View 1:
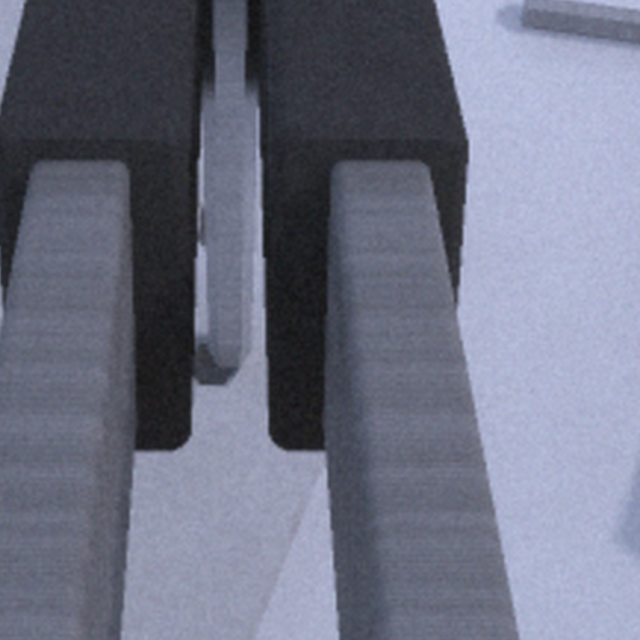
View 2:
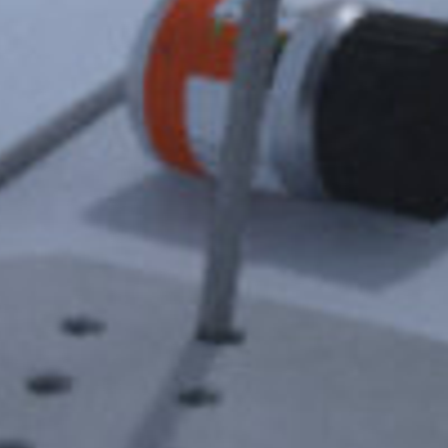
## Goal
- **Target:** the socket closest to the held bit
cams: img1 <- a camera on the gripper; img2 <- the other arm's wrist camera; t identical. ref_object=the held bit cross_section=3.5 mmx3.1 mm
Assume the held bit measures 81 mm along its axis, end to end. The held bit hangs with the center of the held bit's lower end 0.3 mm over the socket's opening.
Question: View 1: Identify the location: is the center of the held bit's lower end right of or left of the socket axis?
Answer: Right
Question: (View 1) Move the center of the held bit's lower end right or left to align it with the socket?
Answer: Left
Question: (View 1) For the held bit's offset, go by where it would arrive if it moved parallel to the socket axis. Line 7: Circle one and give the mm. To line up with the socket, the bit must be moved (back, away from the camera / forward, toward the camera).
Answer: Forward, toward the camera, 0.9 mm
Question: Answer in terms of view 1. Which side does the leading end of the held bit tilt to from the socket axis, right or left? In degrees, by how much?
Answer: 1 degree right
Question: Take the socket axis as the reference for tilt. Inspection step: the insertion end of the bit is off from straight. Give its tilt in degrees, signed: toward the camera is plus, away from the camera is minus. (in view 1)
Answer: -6°
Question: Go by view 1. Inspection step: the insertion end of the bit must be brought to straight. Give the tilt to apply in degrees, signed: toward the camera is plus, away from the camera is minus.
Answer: 6°
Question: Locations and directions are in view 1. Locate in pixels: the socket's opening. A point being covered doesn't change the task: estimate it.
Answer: (211, 361)
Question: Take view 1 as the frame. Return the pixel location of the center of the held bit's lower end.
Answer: (230, 350)
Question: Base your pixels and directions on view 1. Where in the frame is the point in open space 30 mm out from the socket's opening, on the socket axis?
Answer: (218, 156)
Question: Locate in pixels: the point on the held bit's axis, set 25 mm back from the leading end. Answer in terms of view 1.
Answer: (230, 218)
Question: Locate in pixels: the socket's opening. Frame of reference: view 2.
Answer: (220, 336)
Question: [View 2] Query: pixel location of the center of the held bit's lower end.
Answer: (214, 326)
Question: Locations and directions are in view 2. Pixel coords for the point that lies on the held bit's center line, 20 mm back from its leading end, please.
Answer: (244, 121)
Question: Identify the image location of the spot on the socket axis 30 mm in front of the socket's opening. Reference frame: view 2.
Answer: (230, 15)
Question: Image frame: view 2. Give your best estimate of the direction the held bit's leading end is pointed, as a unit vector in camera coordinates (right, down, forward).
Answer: [-0.15, 0.84, 0.53]
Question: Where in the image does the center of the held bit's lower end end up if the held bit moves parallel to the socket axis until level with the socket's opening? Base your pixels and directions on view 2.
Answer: (214, 329)
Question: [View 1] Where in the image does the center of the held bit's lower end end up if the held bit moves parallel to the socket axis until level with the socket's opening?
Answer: (229, 352)
